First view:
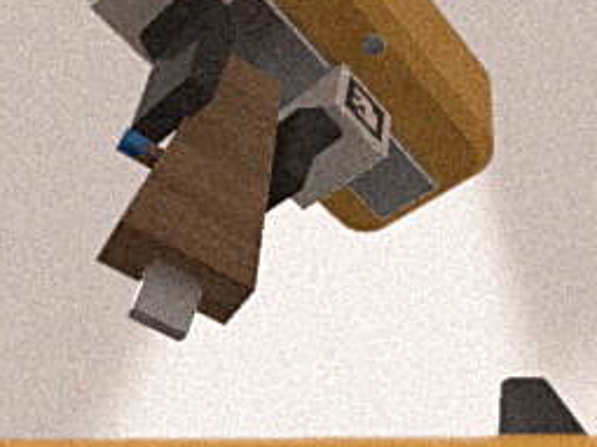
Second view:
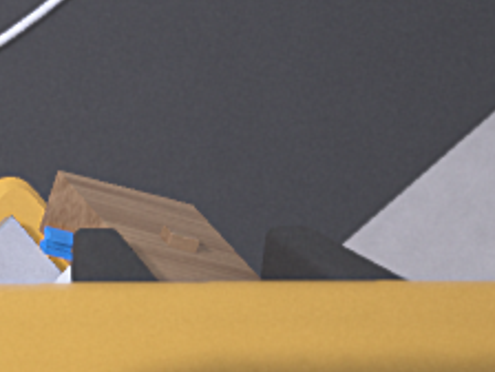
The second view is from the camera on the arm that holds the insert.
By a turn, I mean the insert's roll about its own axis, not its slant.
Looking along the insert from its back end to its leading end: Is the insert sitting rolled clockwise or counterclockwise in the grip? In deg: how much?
15.3° clockwise
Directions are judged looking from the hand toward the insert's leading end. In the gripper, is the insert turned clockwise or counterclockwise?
clockwise
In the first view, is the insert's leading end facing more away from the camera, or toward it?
toward
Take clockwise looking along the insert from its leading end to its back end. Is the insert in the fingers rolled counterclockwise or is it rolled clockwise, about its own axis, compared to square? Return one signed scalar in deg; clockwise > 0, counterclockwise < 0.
-15.3
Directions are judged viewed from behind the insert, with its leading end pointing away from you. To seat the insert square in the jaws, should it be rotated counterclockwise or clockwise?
counterclockwise
